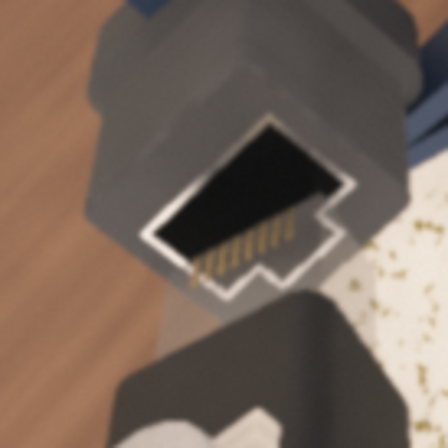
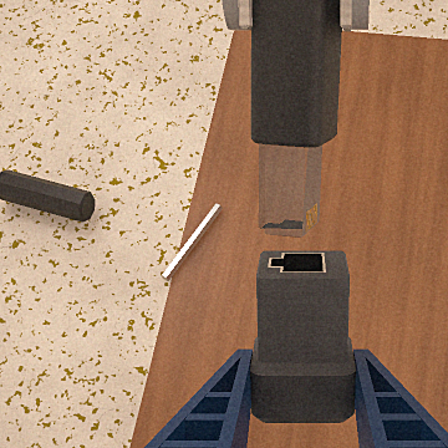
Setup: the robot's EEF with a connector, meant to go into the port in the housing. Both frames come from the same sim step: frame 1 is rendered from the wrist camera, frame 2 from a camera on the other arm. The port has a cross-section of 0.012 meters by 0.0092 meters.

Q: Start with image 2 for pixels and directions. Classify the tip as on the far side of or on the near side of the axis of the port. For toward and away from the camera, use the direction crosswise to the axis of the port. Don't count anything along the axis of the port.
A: Near side
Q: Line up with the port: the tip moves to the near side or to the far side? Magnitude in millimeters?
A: Far side, 0.6 mm
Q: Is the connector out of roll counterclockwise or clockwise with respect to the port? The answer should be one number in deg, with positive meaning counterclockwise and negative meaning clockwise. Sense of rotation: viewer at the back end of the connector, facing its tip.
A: -15
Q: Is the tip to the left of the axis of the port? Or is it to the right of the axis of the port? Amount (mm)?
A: Left, 1.8 mm
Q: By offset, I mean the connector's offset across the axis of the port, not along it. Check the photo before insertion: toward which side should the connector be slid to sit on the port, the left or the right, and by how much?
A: The right, 1.8 mm
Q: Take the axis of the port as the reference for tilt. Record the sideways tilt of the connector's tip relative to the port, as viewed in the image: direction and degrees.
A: Left, 2°
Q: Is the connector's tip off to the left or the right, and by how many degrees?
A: The left, 2°
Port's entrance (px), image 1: [247, 209]
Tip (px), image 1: [271, 269]
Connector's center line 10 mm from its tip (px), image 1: [266, 353]
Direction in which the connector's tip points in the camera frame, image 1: [-0.01, -0.49, 0.87]
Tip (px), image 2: [292, 228]
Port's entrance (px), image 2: [302, 262]
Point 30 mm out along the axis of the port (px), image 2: [302, 84]
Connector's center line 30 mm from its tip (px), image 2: [297, 42]
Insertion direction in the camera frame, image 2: [0.00, 0.91, 0.40]
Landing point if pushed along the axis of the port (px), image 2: [293, 263]
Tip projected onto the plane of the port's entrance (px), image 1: [273, 218]
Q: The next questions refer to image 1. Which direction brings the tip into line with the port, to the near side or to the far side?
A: Near side
